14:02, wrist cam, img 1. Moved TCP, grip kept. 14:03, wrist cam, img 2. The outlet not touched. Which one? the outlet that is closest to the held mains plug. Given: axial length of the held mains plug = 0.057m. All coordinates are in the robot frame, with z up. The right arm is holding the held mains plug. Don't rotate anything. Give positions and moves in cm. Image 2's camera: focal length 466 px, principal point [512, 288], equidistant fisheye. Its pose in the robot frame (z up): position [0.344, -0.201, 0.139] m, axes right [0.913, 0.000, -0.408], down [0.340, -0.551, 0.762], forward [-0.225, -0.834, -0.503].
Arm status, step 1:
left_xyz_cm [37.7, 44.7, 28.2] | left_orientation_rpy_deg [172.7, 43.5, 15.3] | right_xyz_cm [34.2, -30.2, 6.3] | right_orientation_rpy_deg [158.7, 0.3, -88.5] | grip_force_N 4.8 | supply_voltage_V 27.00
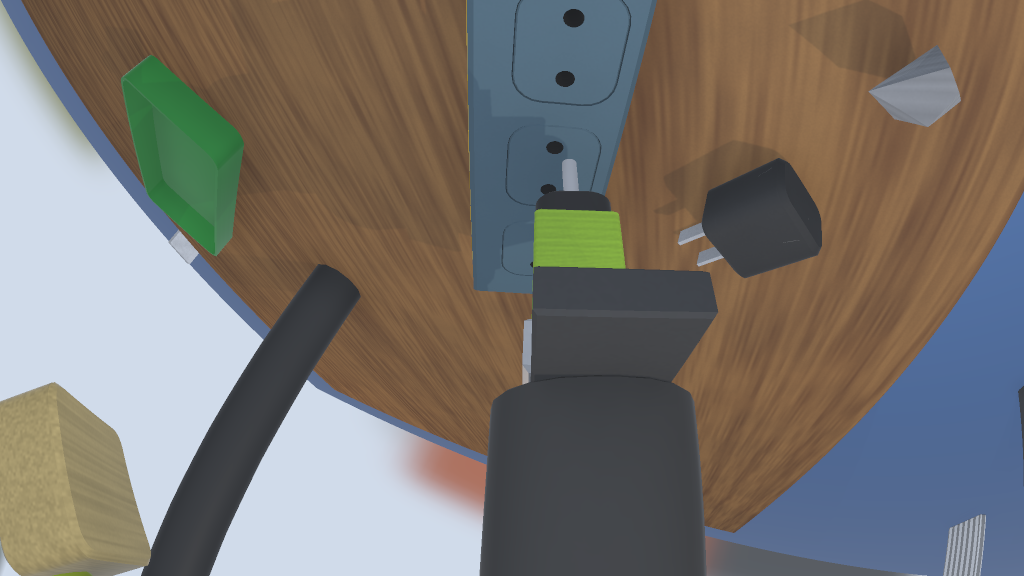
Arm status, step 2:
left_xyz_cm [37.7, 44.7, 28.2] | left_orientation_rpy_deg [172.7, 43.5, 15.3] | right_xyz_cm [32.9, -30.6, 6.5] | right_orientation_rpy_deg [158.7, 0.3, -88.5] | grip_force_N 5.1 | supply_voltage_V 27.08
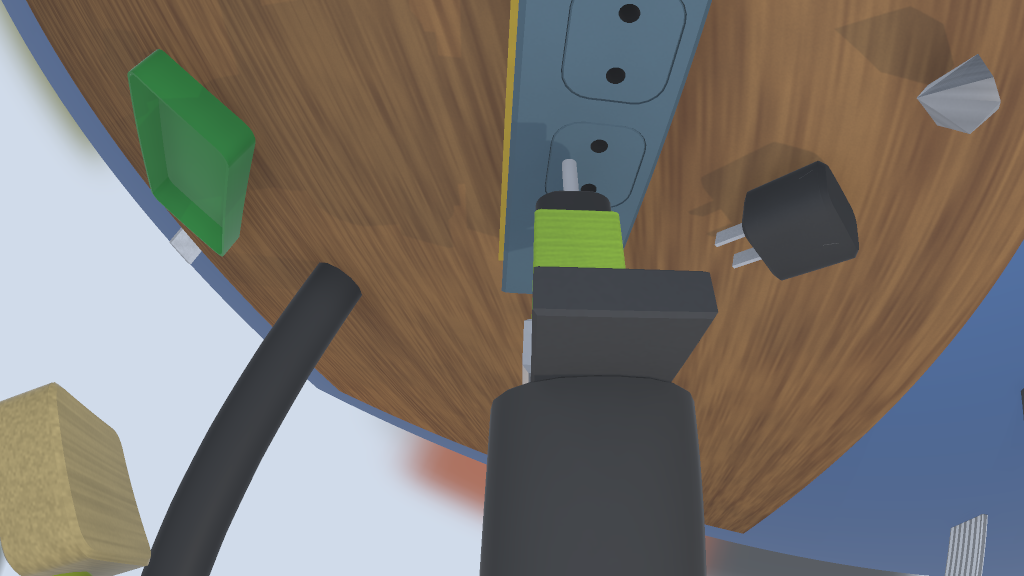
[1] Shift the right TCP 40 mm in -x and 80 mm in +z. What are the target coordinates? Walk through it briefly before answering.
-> Now at [32.9, -30.6, 6.5]
Move by [-4.0, 0.0, 8.0]
x: 32.9 - 4.0 = 28.9
y: -30.6 + 0.0 = -30.6
z: 6.5 + 8.0 = 14.5
Answer: [28.9, -30.6, 14.5]
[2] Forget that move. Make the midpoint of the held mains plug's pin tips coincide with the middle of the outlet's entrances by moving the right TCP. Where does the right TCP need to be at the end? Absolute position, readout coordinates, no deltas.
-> [33.5, -30.3, 5.8]
